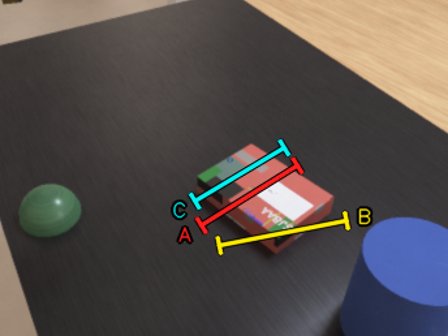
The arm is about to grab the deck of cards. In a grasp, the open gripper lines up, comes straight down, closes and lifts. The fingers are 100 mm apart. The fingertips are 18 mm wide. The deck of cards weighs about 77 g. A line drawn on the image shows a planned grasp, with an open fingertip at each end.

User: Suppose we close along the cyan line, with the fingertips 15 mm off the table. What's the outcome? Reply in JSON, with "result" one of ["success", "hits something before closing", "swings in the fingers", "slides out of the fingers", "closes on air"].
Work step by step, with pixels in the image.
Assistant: Open fingertips: [195, 201] and [284, 147]
Way in: clear.
The fingers overlap it by 3 mm from their tips.
Width at the pads: 62 mm
Once gripped, the pads press on it head-on.
Weight: about 77 g
Center of mass: [262, 194], 24 mm horizontally from the middle of where it's gripped
The pads can hold that.
Answer: {"result": "success"}
